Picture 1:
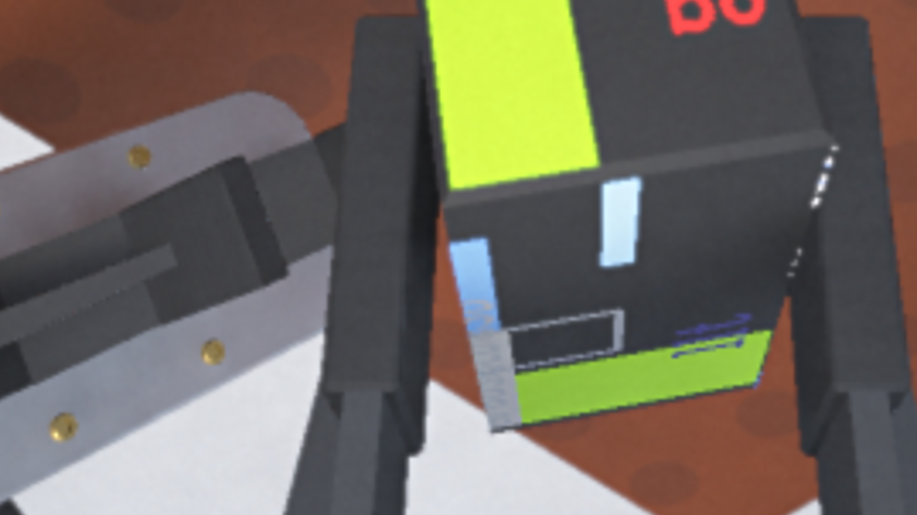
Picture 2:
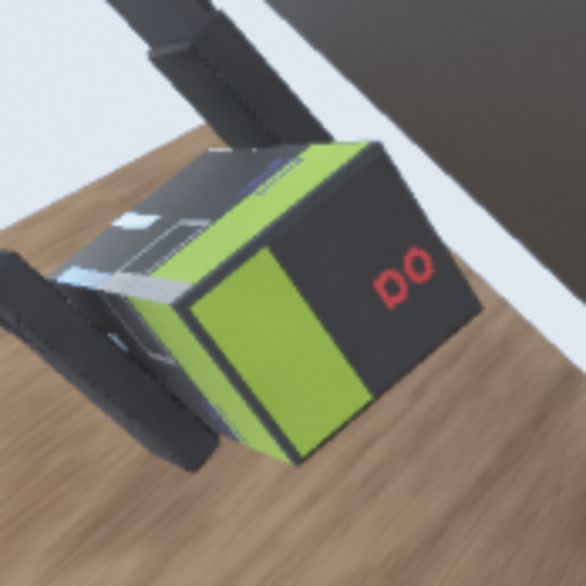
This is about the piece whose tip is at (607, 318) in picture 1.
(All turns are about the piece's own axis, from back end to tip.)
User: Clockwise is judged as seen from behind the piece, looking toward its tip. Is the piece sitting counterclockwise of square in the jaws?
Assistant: Yes
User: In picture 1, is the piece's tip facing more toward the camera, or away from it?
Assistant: Away
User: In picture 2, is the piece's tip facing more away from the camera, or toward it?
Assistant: Toward
